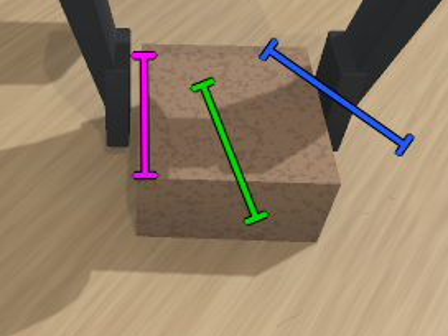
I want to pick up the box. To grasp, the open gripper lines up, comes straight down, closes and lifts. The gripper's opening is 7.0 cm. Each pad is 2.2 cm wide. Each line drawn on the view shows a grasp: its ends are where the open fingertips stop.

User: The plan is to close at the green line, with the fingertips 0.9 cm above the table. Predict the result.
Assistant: A finger hits the box on the way in.
